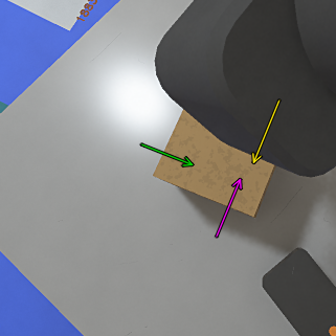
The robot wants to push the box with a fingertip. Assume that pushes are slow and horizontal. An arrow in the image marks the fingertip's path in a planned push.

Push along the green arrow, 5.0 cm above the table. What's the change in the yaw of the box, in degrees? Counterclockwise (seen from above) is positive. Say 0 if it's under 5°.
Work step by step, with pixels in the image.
The push goes from (141, 144) to (192, 164).
In the image, it goes mostly right.
The center of mass is at (225, 162). Projected to the push's height, it's at (222, 157).
The push's line passes below the center of mass.
Pushing right, below the center of mass, turns it counterclockwise.
Answer: 14
